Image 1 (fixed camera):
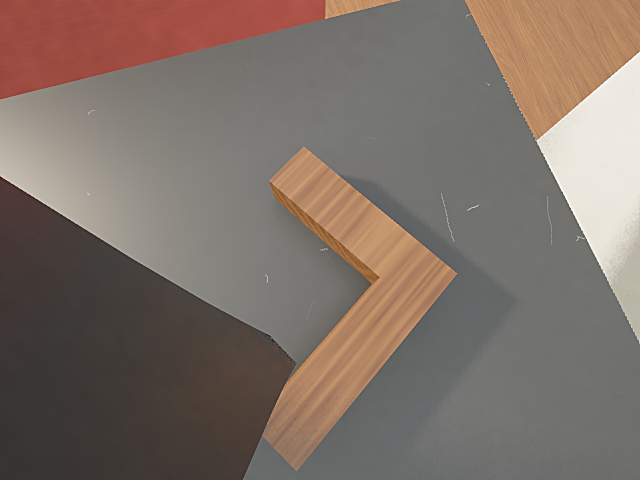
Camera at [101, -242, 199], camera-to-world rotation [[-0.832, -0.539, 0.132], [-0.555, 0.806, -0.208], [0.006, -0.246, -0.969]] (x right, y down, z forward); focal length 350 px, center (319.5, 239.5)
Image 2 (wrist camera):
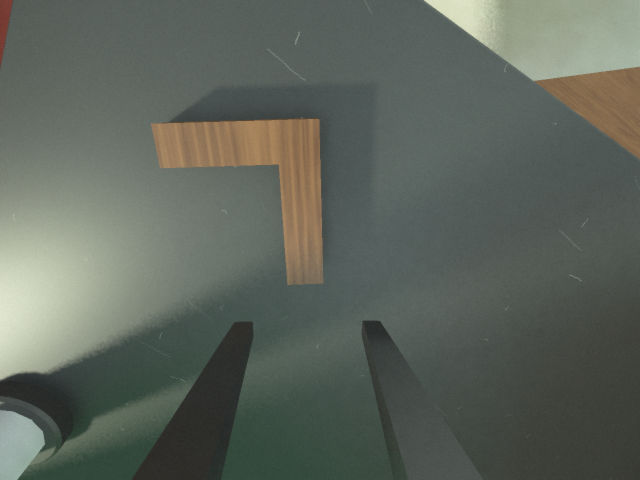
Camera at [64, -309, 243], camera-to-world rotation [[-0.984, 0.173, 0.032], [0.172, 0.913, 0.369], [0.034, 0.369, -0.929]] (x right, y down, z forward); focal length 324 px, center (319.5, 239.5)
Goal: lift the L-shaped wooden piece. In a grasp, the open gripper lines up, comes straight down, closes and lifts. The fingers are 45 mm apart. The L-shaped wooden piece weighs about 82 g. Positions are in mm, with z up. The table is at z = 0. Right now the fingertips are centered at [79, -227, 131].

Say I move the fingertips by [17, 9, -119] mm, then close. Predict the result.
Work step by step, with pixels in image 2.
Open fingertips: [258, 243] and [317, 244]
Their height above the table: 12 mm
Way in: a finger hits the L-shaped wooden piece at [322, 254].
Answer: A finger hits the L-shaped wooden piece on the way in.
